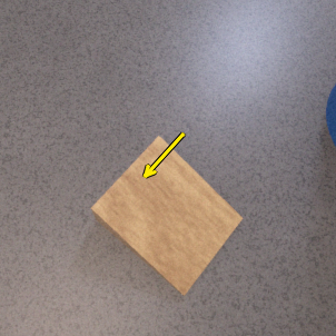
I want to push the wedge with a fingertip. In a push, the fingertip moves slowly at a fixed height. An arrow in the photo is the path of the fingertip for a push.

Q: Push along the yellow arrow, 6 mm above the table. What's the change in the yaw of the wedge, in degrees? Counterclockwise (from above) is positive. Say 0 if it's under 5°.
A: 23
